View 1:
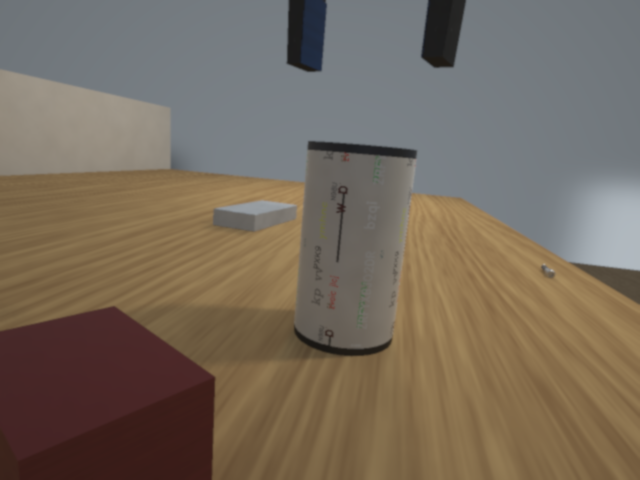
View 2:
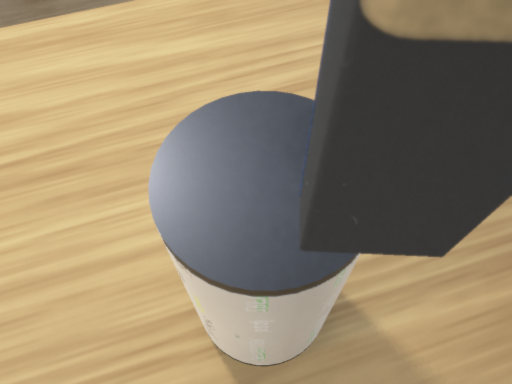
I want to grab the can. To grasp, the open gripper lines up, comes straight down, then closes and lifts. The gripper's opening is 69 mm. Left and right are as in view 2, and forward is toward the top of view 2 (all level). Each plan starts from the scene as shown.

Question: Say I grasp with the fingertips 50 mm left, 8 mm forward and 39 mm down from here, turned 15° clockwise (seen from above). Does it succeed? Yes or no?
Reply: No

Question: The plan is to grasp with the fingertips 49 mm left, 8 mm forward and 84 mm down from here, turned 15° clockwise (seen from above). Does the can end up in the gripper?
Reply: No
